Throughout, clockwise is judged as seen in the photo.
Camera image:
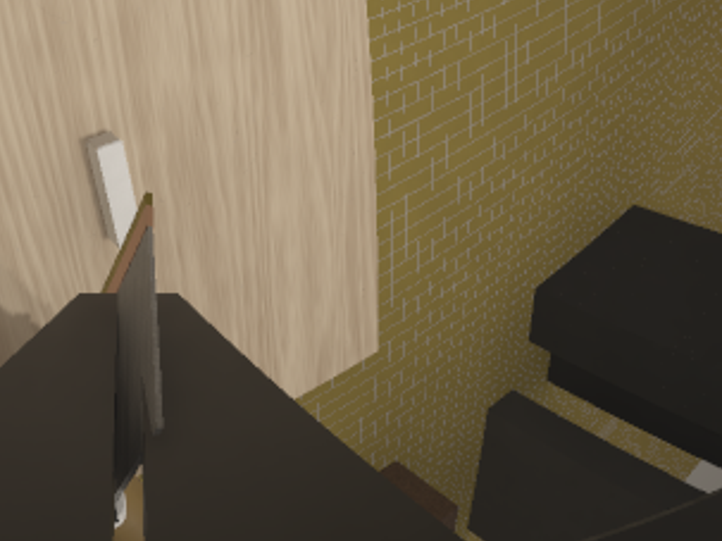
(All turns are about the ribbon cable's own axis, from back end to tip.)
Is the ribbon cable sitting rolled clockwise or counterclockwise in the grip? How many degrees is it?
20° clockwise
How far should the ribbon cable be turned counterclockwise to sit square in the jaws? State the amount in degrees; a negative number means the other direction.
20
